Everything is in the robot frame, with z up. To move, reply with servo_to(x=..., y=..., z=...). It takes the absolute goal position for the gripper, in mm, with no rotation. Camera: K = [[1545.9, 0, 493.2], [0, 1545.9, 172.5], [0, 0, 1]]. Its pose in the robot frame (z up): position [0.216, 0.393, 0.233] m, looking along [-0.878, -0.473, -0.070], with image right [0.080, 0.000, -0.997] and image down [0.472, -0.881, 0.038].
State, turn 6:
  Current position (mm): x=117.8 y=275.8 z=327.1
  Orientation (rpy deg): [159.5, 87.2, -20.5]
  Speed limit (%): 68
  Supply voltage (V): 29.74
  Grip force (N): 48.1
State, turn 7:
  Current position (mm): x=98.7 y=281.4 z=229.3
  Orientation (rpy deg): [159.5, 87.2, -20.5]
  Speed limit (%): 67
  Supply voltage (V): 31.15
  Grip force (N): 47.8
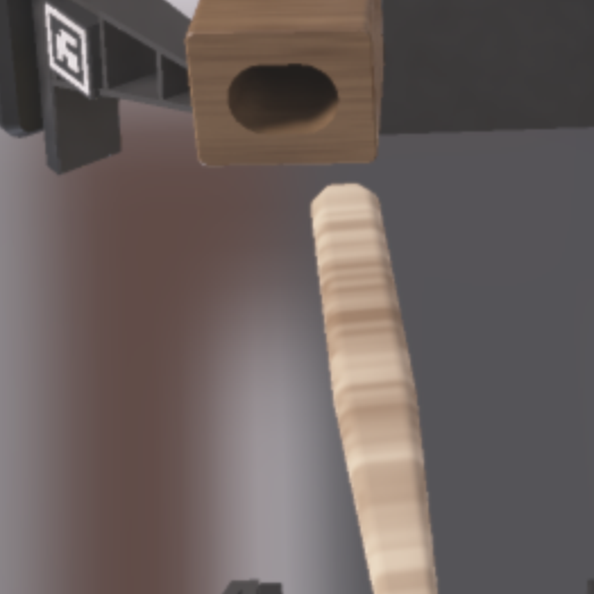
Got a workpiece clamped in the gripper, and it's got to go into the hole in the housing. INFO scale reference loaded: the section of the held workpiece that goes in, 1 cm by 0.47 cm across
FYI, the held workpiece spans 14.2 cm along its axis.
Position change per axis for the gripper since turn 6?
x=-19.1 y=5.6 z=-97.8
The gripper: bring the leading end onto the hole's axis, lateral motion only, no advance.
servo_to(x=98.2, y=286.1, z=239.9)
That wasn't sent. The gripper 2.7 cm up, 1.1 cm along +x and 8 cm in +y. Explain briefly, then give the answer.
Now at x=98.7 y=281.4 z=229.3
Move by x=11.0 y=80.0 z=27.0
x: 98.7 + 11.0 = 109.7
y: 281.4 + 80.0 = 361.4
z: 229.3 + 27.0 = 256.3
=> servo_to(x=109.7, y=361.4, z=256.3)
